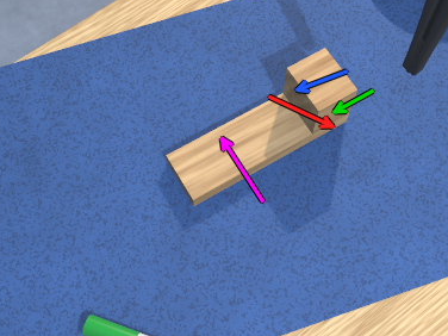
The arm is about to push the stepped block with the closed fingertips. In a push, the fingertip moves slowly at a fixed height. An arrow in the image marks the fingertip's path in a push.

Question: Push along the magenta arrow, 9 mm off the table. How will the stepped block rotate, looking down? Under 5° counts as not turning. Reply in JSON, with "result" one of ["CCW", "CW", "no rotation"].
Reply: {"result": "CW"}
